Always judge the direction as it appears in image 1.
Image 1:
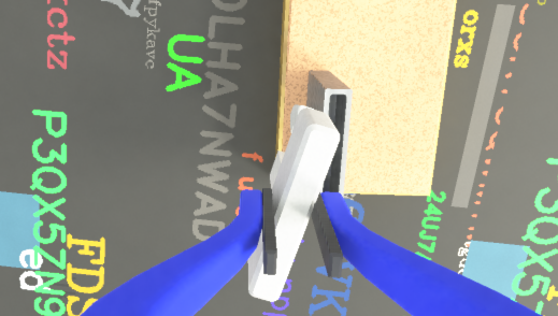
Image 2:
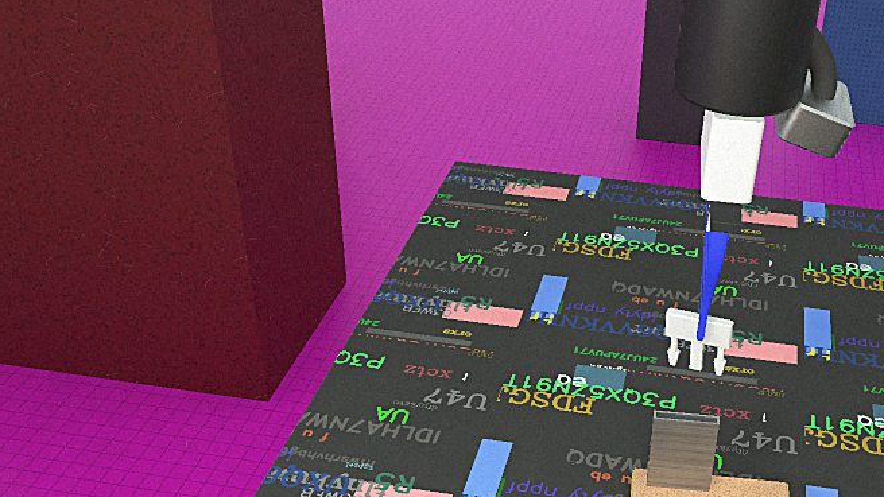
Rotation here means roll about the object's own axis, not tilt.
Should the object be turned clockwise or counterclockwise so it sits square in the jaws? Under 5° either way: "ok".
counterclockwise
